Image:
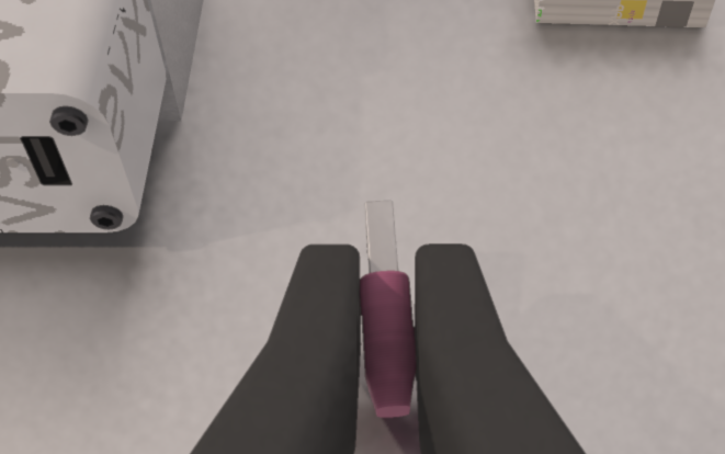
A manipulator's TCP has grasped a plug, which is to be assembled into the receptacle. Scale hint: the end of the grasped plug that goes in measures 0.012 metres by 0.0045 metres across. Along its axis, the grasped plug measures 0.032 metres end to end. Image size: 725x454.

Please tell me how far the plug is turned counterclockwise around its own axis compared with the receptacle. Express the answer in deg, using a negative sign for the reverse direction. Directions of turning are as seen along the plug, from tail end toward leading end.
0
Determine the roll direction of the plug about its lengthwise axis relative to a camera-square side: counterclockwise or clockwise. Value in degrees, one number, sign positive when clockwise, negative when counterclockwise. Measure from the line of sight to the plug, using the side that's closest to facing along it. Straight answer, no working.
2
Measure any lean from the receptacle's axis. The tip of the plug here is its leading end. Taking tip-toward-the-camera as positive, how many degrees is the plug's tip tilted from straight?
14 degrees
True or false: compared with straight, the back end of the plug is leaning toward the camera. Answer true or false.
false
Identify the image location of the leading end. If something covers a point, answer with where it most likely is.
[378, 213]
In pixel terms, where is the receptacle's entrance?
[47, 161]
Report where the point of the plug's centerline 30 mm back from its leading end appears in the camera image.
[392, 400]
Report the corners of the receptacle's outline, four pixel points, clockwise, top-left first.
[18, 136], [52, 136], [73, 186], [41, 186]
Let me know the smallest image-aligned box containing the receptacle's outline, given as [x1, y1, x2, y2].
[18, 136, 73, 186]
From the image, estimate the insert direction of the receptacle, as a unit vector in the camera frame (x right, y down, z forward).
[0.00, -0.77, 0.64]
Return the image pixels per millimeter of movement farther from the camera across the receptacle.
3.8
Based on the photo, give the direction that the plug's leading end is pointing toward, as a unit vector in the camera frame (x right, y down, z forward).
[-0.07, -0.90, 0.42]
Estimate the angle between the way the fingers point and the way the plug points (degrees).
47°
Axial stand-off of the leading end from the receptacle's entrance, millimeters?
3.9 mm
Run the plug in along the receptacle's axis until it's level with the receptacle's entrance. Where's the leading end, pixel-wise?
[378, 194]
